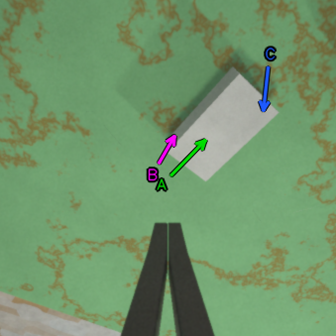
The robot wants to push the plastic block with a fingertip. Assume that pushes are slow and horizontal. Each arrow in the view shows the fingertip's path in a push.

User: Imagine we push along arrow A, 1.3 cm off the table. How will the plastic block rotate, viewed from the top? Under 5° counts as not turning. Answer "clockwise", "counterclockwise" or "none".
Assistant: none
